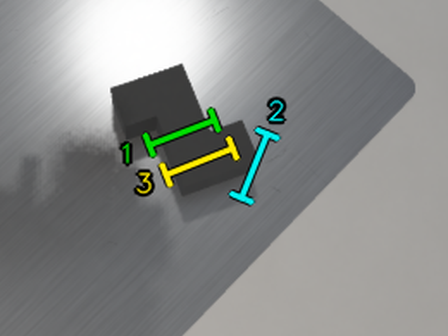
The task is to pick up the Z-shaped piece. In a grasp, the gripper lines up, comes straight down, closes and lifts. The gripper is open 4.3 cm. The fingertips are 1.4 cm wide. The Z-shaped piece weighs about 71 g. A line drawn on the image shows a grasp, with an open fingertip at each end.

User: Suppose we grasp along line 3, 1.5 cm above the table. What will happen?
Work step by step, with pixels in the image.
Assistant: Open fingertips: [166, 174] and [232, 148]
Way in: a finger hits the Z-shaped piece at [241, 152].
Answer: A finger hits the Z-shaped piece on the way in.
